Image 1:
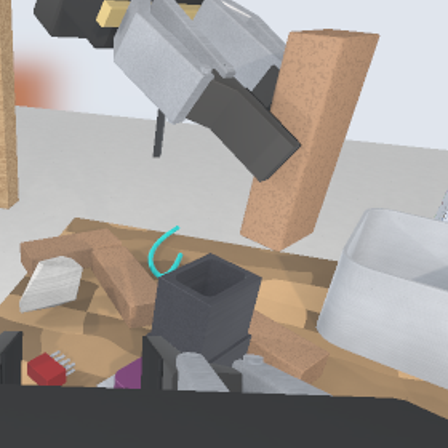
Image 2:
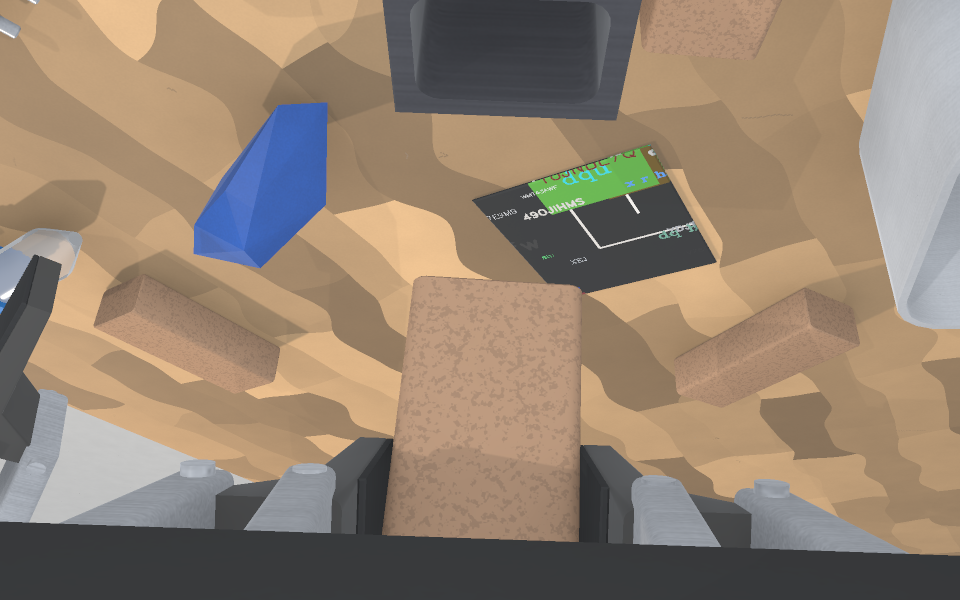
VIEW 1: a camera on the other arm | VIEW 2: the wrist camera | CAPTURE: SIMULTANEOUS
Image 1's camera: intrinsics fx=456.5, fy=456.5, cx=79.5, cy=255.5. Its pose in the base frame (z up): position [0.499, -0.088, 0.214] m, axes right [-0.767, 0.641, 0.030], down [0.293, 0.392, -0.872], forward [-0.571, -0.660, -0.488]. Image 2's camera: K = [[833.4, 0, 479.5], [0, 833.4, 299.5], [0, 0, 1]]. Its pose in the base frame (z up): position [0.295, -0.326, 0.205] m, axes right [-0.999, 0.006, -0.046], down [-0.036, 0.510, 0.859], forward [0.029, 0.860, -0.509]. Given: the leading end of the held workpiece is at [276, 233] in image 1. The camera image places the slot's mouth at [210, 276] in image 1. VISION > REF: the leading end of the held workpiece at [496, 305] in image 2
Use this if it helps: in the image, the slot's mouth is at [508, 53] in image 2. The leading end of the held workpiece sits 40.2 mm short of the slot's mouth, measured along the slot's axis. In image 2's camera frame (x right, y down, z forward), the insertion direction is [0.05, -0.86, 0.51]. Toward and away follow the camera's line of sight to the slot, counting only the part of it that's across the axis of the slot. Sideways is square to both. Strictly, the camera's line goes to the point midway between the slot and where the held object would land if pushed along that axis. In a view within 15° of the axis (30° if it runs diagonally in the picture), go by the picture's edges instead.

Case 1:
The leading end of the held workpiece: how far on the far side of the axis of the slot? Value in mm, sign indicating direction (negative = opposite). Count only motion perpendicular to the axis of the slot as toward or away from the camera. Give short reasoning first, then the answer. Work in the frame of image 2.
Image 2: tip at [496, 305], slot at [508, 53]
Image 1: tip at [276, 233], slot at [210, 276]
Let g be the gap along the axis, d the offset away from image 2's camera, and s the offset to the right in image 2
s ≈ -0.3 mm
In image 2 it looks 49.7 mm out along the axis: 0.68 g + 0.73 d = 49.7
In image 1 it looks 26.8 mm out along the axis: 0.87 g - 0.26 d + 0.43 s = 26.8
Solving: g = 40.1 mm, d = 30.7 mm
Final answer: 30.7
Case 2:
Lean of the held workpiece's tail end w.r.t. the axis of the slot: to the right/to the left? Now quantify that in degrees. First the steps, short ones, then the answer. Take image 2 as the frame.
Tip at [496, 305]
30 mm back along its center line: [487, 444]
If it were straight, that would be at [491, 443]
The difference has a component of 3.8 px to the left
At about 5.32 px/mm, that's 3.8 / 5.32 = 0.7 mm
Its tail end leans asin(0.7 / 30) = 1° that way, so its tip points to the right
Final answer: Left, 1°
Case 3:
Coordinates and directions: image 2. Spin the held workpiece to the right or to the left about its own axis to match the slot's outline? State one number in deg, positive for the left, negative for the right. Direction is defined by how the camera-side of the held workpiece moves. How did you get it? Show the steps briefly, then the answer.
Across its tip, its midline runs from [418, 300] to [575, 310]
Matched to the slot, that would run from [418, 300] to [575, 310]
So it's rolled about 0°
Final answer: 0
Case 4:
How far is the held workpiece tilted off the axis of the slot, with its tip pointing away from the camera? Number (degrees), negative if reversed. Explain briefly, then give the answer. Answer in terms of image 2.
If it were straight, the held workpiece would be seen about 60° from end-on
It's seen about 62° from end-on
Its tail end leans 62 - 60 = 2° further from the camera, so its tip points nearer to the camera
Final answer: -2
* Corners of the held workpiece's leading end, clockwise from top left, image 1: [238, 234], [275, 216], [313, 232], [277, 252]
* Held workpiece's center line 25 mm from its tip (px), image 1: [290, 185]
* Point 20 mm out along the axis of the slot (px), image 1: [217, 245]
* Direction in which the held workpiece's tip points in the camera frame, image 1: [-0.03, 0.85, 0.52]
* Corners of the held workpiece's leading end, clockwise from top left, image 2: [415, 275], [580, 285], [570, 332], [421, 322]
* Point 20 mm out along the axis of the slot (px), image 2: [505, 129]
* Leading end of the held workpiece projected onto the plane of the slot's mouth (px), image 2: [502, 154]
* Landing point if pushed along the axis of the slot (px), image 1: [258, 301]
